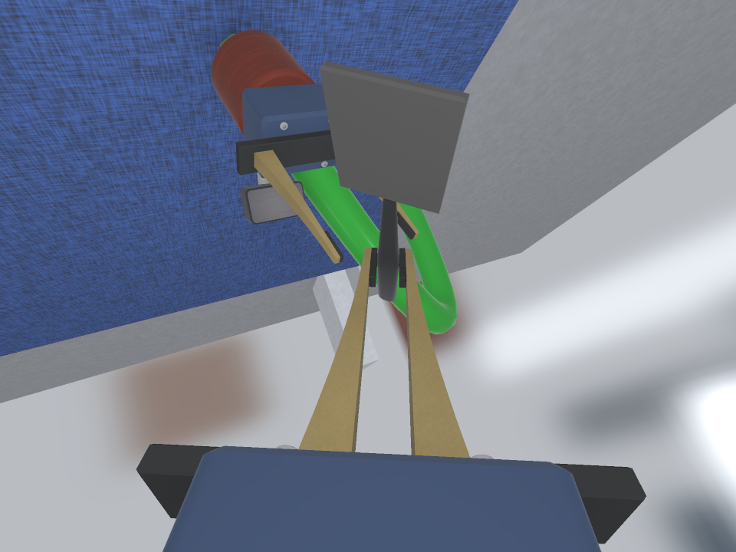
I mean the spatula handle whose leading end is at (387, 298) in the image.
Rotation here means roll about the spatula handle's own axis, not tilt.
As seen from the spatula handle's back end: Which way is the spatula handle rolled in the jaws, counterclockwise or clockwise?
Clockwise
